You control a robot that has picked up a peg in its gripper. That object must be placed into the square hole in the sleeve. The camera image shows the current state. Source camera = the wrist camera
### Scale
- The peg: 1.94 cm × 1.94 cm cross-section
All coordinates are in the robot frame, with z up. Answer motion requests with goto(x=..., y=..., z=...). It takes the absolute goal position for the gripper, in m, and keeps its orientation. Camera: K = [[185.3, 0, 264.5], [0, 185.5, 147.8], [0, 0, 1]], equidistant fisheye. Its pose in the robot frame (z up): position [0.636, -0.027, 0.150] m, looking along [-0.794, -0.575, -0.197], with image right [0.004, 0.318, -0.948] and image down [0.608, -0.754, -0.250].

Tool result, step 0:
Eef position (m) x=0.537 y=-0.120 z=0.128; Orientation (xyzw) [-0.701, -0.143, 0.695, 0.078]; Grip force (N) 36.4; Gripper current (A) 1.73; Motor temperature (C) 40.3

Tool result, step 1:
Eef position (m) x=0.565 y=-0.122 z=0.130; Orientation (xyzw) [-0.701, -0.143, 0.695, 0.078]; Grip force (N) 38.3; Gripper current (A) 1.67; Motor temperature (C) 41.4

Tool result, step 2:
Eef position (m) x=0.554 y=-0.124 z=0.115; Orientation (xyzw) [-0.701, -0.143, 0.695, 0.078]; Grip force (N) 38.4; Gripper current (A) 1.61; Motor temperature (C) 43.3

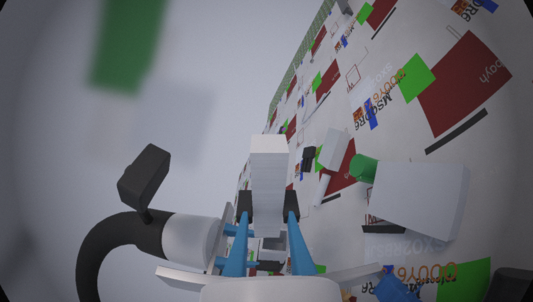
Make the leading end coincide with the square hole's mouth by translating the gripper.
goto(x=0.555, y=-0.144, z=0.100)
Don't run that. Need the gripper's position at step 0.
x=0.537 y=-0.120 z=0.128
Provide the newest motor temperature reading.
43.3 C
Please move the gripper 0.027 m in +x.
goto(x=0.581, y=-0.124, z=0.115)
